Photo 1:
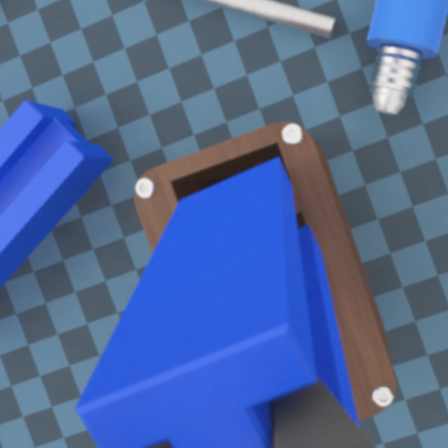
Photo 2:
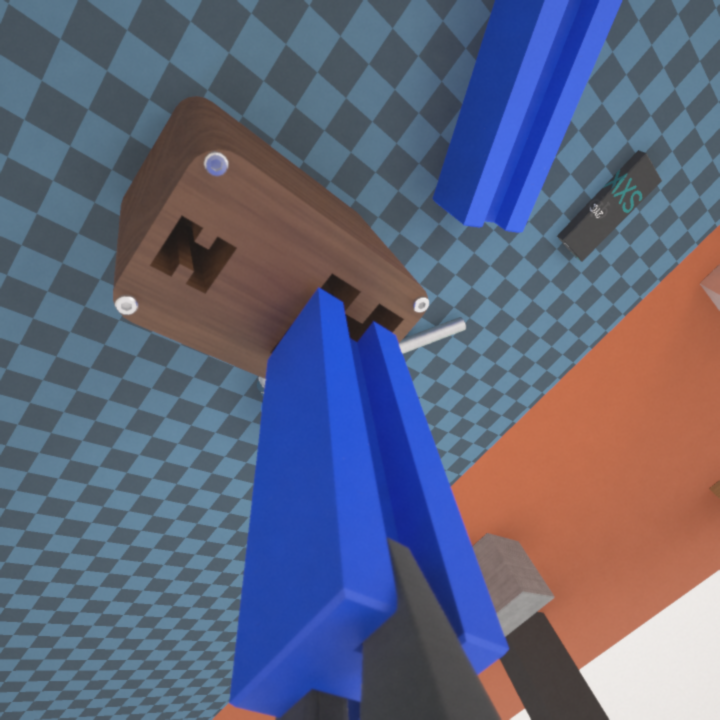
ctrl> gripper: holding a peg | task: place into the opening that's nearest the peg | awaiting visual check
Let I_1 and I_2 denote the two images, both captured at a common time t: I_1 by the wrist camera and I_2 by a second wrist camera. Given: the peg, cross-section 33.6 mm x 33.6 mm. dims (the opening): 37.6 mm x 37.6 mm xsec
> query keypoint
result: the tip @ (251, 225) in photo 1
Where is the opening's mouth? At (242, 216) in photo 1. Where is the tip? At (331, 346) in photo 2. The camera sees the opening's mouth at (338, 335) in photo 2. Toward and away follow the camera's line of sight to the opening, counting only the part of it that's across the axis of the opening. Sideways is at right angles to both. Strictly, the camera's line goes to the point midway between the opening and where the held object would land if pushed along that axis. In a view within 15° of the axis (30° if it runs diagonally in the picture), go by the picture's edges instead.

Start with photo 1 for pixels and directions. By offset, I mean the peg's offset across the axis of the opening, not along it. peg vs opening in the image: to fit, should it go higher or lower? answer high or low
high

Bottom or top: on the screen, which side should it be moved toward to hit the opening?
top

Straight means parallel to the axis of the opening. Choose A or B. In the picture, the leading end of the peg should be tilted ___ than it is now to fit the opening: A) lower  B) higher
A

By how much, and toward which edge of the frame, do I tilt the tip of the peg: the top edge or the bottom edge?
13° toward the bottom edge

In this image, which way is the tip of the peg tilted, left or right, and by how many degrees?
Left, 7 degrees

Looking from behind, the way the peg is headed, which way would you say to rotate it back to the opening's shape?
Clockwise.

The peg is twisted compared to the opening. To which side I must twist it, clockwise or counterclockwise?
Clockwise
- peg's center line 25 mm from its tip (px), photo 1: (248, 252)
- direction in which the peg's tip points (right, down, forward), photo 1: [0.01, -0.31, 0.95]
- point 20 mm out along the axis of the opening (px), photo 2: (355, 366)
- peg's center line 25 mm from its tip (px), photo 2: (335, 383)
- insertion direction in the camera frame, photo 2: [-0.32, -0.59, 0.74]
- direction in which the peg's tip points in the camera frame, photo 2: [-0.10, -0.50, 0.86]
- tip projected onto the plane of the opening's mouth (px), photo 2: (326, 337)
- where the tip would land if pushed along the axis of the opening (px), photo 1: (254, 224)
